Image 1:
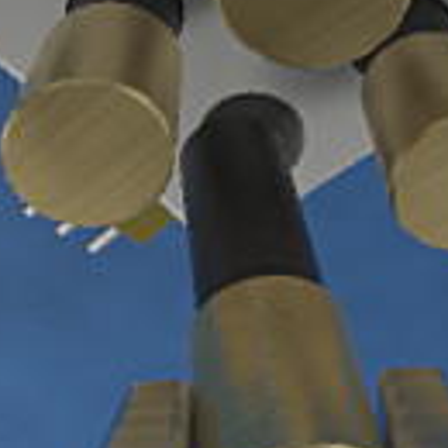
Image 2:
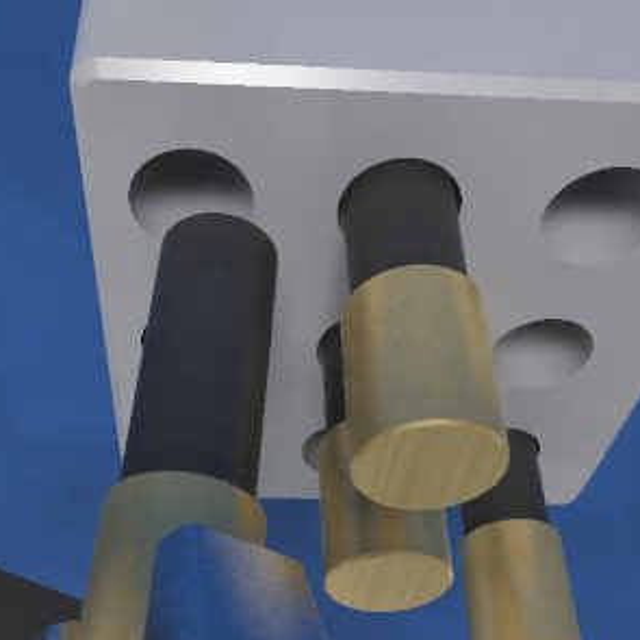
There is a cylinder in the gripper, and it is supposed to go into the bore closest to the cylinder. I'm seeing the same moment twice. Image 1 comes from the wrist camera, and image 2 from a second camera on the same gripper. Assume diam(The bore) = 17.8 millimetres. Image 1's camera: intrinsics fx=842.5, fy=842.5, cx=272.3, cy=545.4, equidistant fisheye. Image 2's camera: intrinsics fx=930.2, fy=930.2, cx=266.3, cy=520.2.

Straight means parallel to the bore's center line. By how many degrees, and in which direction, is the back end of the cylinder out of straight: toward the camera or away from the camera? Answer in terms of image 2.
2.8°, away from the camera
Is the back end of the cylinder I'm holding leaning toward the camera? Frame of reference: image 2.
No.
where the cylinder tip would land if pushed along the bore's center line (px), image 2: (222, 199)
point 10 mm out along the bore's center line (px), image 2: (188, 252)
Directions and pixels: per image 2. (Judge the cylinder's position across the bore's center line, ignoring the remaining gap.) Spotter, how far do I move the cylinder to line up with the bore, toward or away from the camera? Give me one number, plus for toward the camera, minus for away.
-0.9 mm
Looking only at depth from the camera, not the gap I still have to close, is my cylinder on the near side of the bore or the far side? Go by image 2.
It's on the near side.
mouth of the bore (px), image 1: (251, 139)
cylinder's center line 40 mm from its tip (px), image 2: (186, 502)
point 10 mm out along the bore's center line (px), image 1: (253, 169)
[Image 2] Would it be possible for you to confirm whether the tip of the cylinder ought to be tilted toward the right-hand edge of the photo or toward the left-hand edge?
It ought to be tilted toward the left-hand edge.
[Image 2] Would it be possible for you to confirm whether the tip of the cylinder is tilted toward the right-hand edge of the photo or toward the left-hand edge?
It is tilted toward the right-hand edge.
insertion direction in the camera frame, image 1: [-0.05, -0.83, 0.56]
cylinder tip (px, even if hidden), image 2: (220, 247)
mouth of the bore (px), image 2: (191, 202)
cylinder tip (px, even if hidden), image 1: (231, 153)
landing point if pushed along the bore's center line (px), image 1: (230, 125)
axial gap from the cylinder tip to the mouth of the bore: 0.98 cm
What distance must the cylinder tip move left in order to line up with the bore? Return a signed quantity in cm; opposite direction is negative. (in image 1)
-0.33
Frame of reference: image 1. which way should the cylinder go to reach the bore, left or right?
right
